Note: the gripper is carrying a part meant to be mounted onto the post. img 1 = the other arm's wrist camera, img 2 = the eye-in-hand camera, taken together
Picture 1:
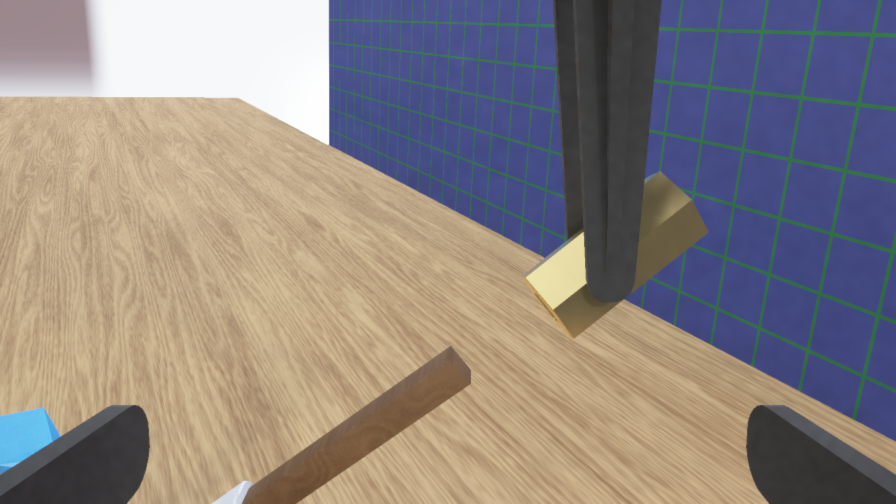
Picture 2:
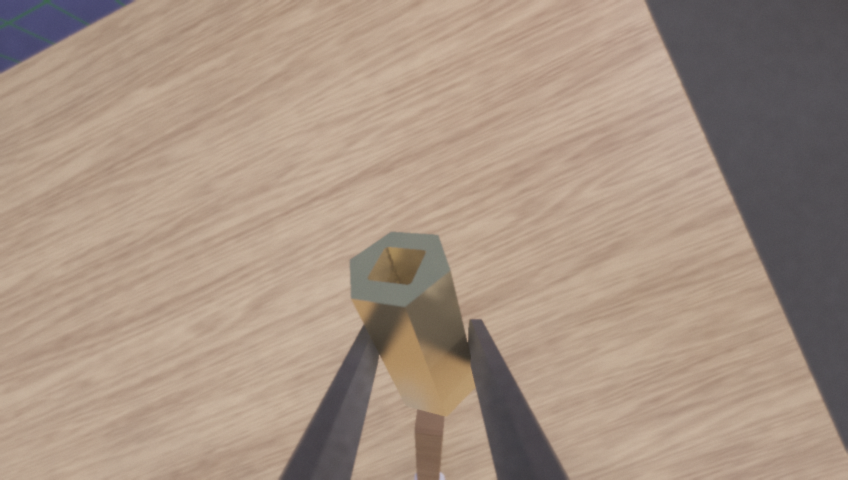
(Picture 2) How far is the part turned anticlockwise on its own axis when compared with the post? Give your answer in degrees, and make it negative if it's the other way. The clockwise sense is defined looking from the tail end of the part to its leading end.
-13

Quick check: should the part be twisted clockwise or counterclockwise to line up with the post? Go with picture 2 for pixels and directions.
counterclockwise

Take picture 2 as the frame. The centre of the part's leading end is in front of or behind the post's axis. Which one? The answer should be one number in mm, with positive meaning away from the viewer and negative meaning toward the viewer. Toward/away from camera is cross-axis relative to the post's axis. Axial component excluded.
-0.3

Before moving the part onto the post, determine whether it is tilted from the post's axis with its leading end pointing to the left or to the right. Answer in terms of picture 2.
right

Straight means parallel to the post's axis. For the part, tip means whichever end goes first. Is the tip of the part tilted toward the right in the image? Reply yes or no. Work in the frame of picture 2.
yes

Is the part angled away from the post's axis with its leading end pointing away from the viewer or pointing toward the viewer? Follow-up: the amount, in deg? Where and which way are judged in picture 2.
1° toward

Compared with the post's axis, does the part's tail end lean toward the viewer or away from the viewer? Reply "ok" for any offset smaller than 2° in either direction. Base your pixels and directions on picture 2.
ok

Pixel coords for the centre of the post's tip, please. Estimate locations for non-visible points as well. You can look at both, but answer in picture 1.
[460, 364]

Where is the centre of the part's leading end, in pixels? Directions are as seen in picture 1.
[546, 307]

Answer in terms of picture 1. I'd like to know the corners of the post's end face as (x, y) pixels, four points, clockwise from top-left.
[450, 345], [470, 369], [470, 384], [449, 359]

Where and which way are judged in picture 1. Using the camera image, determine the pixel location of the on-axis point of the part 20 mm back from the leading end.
[604, 260]

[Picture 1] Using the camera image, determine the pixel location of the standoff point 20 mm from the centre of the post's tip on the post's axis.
[518, 324]

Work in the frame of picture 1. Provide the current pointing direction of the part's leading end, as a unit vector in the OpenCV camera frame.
[-0.78, 0.62, 0.00]

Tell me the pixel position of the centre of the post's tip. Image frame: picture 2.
[430, 419]

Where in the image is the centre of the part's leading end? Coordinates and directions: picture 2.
[437, 377]

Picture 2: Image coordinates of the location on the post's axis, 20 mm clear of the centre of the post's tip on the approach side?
[430, 391]

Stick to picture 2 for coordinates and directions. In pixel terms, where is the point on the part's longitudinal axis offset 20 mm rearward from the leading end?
[422, 335]

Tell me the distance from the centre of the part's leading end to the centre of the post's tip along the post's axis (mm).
29.1

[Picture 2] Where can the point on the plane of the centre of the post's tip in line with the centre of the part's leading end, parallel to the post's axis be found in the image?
[435, 420]

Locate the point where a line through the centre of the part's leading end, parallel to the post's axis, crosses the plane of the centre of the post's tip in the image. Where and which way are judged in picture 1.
[459, 367]
